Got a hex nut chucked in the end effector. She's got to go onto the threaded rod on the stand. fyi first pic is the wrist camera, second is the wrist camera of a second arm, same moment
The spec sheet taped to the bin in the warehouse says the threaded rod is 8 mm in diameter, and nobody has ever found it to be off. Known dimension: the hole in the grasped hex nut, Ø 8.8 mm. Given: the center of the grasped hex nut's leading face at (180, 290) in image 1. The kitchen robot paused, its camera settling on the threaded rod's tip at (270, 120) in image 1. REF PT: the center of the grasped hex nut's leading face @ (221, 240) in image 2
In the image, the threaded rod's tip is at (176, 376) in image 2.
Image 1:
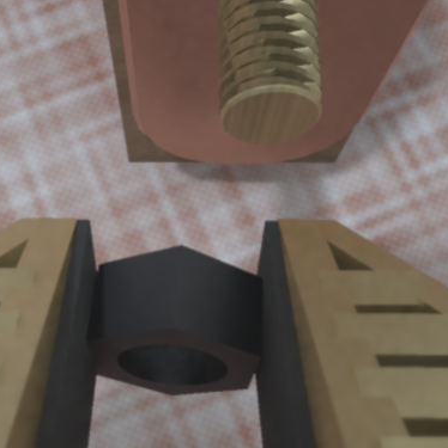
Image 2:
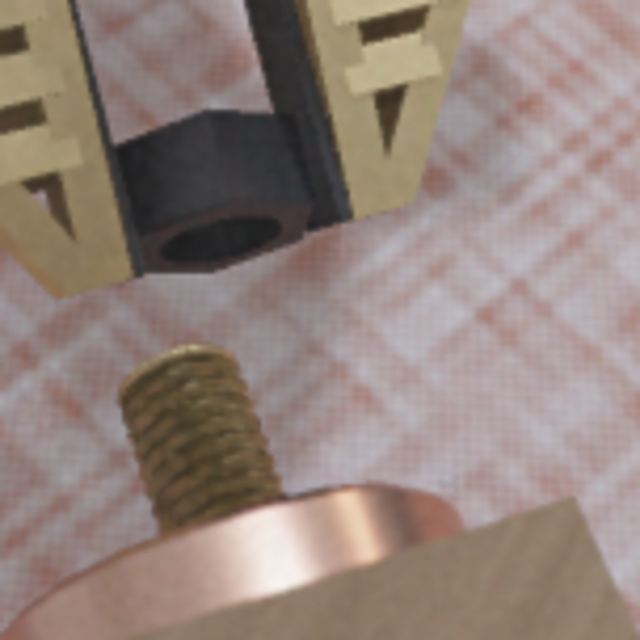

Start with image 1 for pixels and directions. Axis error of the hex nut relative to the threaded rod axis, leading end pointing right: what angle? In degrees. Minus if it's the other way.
4
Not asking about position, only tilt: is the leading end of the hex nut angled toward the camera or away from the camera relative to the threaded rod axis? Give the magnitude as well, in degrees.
Away, 13 deg
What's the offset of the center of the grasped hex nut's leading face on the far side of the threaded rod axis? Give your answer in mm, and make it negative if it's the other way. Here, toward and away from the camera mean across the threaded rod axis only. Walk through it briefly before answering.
Image 1: leading end at (180, 290), threaded rod at (270, 120)
Image 2: leading end at (221, 240), threaded rod at (176, 376)
Let g be the gap along the axis, d the offset away from image 1's camera, and s the offset to the right in image 1
s ≈ -7.3 mm
In image 1 it looks 12.7 mm out along the axis: 0.86 g + 0.51 d + 0.05 s = 12.7
In image 2 it looks 7.7 mm out along the axis: 0.89 g - 0.44 d + 0.1 s = 7.7
Solving: g = 12.1 mm, d = 5.3 mm
Final answer: 5.3
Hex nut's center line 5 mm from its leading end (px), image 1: (174, 345)
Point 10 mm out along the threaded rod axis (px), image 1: (273, 243)
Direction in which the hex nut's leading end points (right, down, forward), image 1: [0.10, -0.91, 0.41]
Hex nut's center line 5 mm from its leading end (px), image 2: (205, 173)
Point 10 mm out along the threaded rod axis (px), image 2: (131, 244)
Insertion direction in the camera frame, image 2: [0.33, 0.77, -0.54]
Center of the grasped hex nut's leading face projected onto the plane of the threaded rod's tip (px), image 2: (277, 390)
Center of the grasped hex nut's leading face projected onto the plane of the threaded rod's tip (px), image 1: (181, 157)
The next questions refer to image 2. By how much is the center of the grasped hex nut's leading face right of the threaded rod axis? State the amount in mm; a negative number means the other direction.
5.7
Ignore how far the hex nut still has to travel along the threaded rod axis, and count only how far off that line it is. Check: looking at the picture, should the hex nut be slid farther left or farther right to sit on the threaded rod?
Farther left
